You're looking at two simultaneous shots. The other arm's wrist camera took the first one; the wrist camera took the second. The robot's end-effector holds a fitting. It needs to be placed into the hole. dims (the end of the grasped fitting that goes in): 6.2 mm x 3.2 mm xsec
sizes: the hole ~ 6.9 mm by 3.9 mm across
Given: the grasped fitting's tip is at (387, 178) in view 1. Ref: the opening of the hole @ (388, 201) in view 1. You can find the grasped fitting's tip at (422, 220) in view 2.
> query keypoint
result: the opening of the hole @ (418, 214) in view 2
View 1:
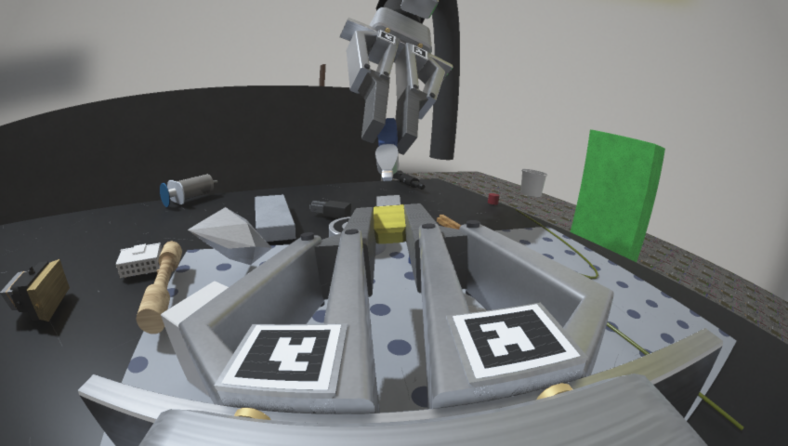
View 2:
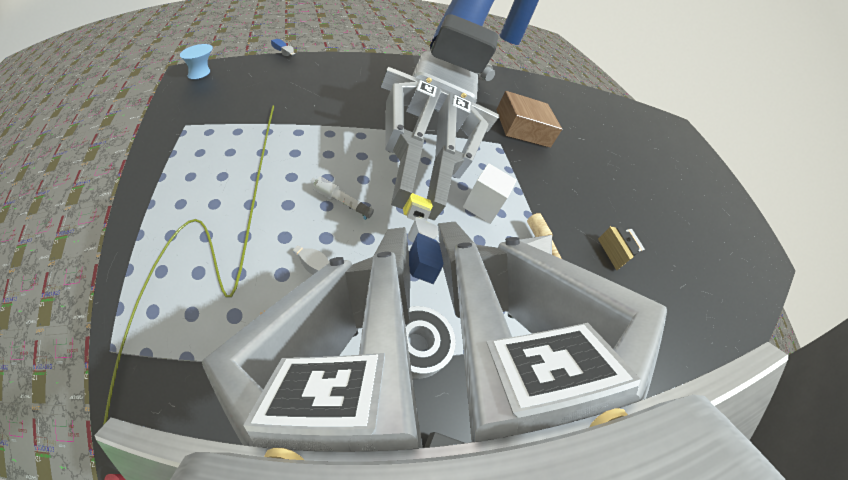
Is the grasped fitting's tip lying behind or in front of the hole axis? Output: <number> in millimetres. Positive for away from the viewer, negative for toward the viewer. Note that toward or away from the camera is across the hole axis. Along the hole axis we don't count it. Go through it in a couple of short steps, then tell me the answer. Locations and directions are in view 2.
View 2: tip at (422, 220), hole at (418, 214)
View 1: tip at (387, 178), hole at (388, 201)
Let g be the gap along the axis, d the offset away from view 2's camera, and s the offset to the right in view 2
s ≈ 1.2 mm
In view 2 it looks 3.4 mm out along the axis: 0.33 g + 0.94 d - 0.01 s = 3.4
In view 1 it looks 12.7 mm out along the axis: 0.74 g - 0.56 d + 0.37 s = 12.7
Solving: g = 15.3 mm, d = -1.7 mm
Answer: -1.7
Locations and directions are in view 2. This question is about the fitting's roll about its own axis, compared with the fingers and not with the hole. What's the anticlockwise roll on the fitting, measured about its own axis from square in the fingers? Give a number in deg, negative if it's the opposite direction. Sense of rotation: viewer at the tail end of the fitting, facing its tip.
-31
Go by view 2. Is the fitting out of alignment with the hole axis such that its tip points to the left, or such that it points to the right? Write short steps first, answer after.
Tip at (422, 220)
50 mm back along its center line: (425, 261)
If it were straight, that would be at (431, 259)
The difference has a component of 5.7 px to the left
At about 2.32 px/mm, that's 5.7 / 2.32 = 2.5 mm
Its tail end leans asin(2.5 / 50) = 3° that way, so its tip points to the right
Answer: Right
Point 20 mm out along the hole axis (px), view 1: (387, 176)
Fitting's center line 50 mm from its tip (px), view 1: (387, 130)
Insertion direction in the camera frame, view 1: [0.05, 0.78, -0.62]
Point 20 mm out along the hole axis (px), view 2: (421, 226)
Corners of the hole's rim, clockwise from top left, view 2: (414, 209), (425, 213), (422, 219), (412, 215)
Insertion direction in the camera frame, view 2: [-0.08, -0.39, 0.92]
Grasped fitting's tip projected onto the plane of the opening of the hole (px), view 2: (420, 211)
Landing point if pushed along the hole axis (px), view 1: (388, 198)
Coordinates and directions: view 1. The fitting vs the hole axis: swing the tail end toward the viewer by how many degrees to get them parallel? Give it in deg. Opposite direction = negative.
2
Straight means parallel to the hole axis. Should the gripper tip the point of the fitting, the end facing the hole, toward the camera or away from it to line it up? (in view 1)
Away from it
